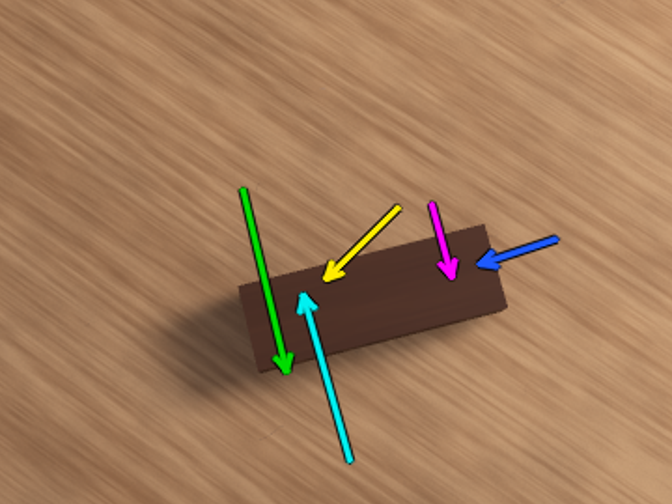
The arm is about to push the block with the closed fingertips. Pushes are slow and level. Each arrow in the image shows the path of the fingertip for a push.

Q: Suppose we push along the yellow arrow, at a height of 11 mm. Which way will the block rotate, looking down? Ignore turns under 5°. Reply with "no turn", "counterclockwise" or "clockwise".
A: counterclockwise
